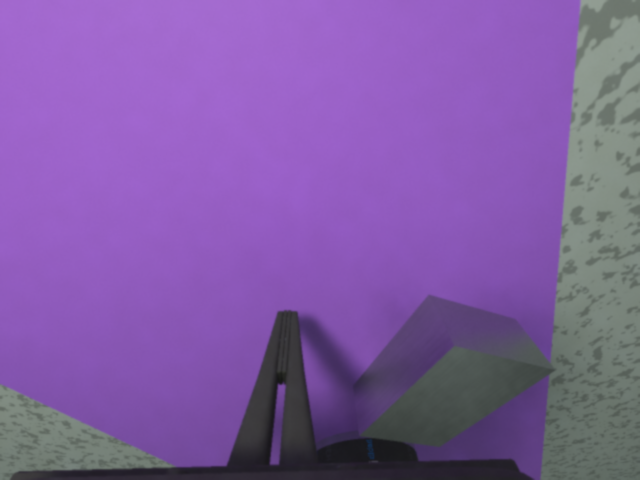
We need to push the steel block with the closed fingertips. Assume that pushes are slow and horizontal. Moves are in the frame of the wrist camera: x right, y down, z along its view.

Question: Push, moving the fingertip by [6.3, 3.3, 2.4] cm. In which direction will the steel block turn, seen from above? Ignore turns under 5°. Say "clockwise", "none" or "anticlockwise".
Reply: none

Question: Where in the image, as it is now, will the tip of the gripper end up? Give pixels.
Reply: [420, 367]

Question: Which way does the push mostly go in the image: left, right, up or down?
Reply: right
